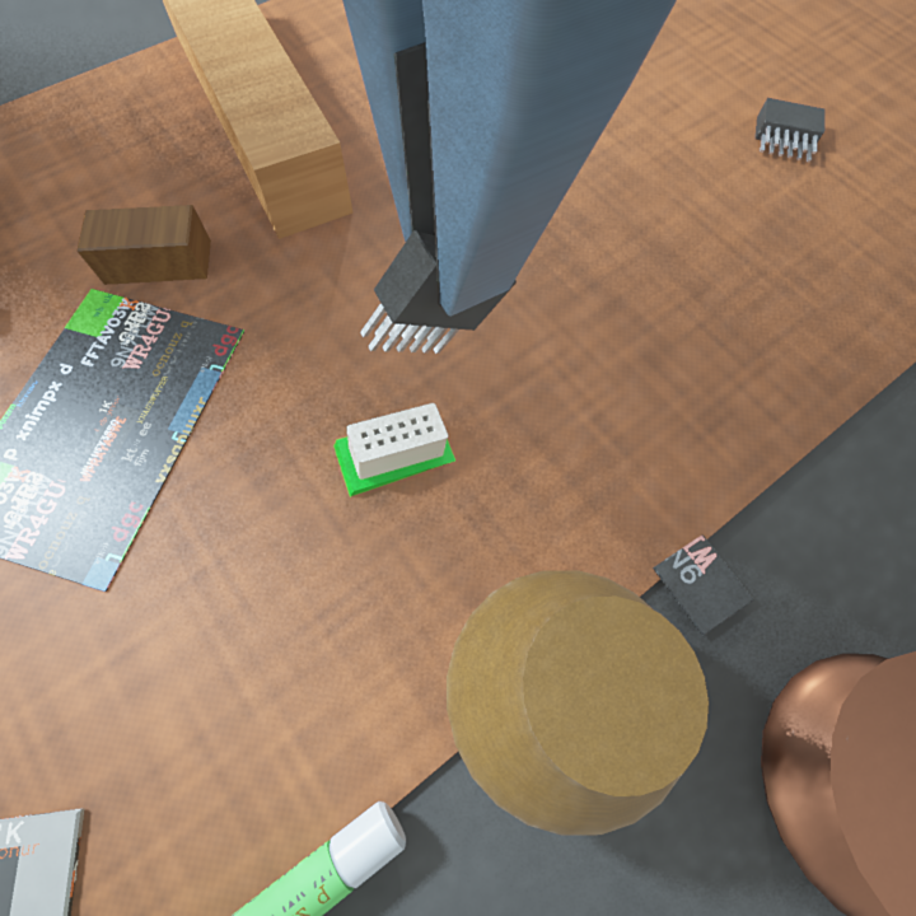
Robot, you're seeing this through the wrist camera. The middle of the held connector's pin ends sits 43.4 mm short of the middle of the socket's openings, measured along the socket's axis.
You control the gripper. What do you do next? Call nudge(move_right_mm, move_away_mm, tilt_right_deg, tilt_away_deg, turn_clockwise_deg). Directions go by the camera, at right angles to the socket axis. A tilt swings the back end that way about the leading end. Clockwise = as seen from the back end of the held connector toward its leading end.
nudge(0.3, 2.7, -28, -15, 8)
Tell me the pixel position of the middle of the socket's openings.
(397, 431)
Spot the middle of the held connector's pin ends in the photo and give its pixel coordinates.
(402, 343)
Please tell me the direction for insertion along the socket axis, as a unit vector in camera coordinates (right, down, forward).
[-0.13, 0.42, 0.90]
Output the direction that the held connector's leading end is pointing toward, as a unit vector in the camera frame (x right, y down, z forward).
[-0.58, 0.54, 0.61]
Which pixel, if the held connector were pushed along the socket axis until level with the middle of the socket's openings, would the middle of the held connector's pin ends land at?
(396, 440)
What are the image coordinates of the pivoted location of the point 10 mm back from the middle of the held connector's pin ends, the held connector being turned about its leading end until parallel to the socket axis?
(404, 310)
